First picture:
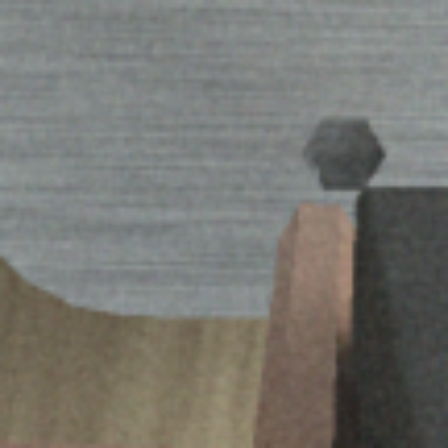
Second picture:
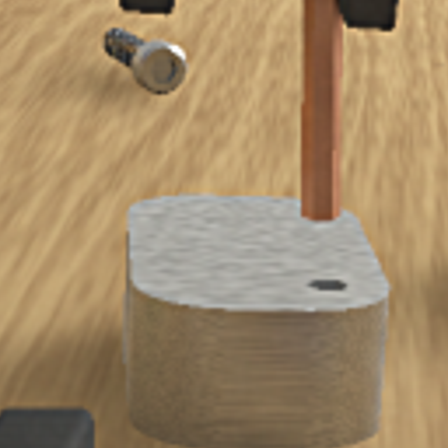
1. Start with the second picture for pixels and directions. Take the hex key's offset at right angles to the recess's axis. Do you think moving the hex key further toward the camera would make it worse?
Yes

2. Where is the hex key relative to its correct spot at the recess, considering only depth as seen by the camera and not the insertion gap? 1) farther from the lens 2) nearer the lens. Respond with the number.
2

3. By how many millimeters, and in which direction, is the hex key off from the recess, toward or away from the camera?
3 mm toward the camera

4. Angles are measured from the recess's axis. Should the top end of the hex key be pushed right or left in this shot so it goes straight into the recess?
Right.

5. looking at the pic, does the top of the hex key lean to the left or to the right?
left

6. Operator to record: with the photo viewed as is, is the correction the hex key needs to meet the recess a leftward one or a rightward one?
Rightward

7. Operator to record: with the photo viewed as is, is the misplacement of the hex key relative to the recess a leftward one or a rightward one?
Leftward

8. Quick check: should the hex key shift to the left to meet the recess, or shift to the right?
It should shift to the right.
